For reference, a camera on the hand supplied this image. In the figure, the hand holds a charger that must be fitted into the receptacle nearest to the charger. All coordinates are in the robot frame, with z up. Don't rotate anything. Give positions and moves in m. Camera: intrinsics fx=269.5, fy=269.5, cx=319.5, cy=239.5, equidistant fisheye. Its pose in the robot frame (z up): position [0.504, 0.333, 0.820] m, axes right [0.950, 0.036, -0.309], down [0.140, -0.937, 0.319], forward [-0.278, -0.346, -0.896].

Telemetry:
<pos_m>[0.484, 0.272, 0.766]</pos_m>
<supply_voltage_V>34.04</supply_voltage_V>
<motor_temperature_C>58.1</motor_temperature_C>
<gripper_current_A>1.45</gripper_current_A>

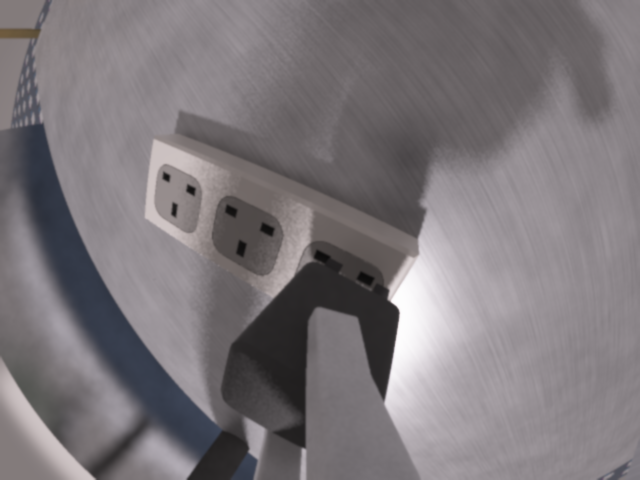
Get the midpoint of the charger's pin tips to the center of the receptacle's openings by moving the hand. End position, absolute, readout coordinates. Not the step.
[0.476, 0.271, 0.758]
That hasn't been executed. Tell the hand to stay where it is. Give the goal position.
[0.484, 0.272, 0.766]
